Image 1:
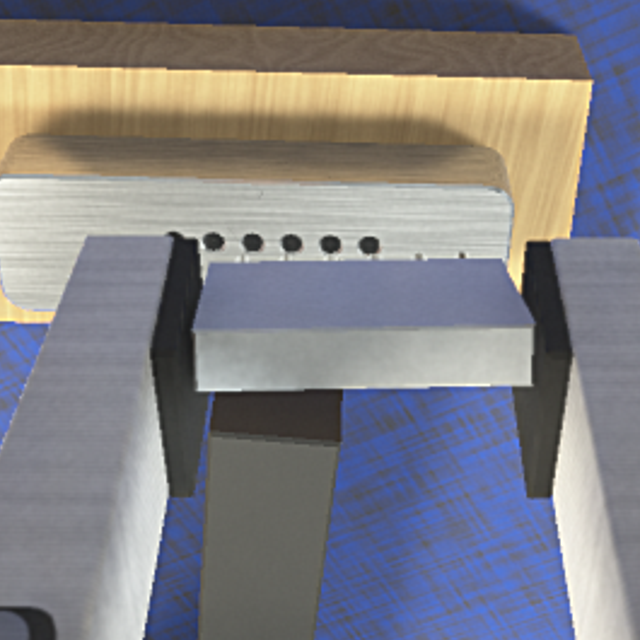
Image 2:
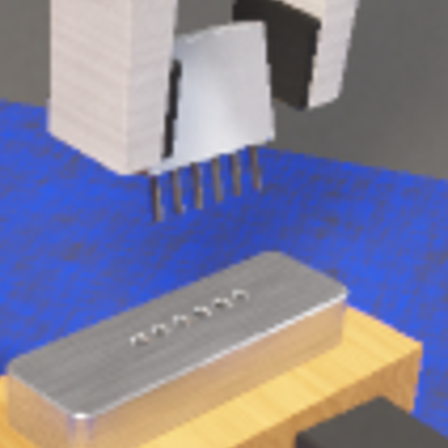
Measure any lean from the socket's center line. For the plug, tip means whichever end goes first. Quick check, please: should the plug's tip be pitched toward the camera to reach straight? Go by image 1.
Yes

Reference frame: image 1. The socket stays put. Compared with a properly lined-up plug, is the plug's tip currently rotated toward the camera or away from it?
The tip is rotated 16.6° away from the camera.

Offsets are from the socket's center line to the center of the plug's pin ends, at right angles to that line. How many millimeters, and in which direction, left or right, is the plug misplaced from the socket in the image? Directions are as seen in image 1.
10.1 mm, right

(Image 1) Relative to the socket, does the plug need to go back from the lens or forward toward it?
Back from the lens, 8.7 mm.

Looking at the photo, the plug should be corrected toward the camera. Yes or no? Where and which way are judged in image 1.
No
